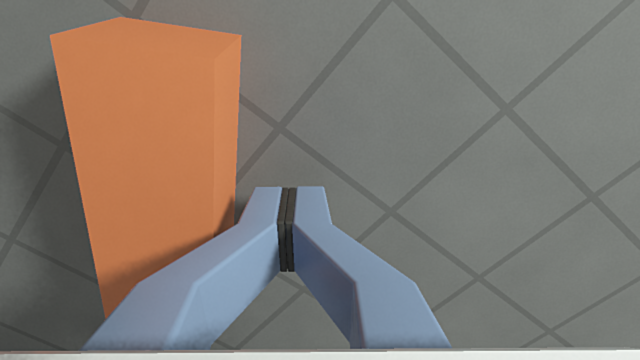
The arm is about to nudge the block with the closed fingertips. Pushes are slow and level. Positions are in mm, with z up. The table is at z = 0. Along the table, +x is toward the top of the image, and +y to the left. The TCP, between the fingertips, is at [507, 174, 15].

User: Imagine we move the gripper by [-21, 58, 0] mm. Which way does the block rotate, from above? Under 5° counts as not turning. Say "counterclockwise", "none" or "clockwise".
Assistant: clockwise

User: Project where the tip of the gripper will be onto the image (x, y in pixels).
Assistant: [134, 259]

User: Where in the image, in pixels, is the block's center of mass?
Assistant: [170, 190]

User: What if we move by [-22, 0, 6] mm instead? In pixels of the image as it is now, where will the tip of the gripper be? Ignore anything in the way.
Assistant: [291, 271]
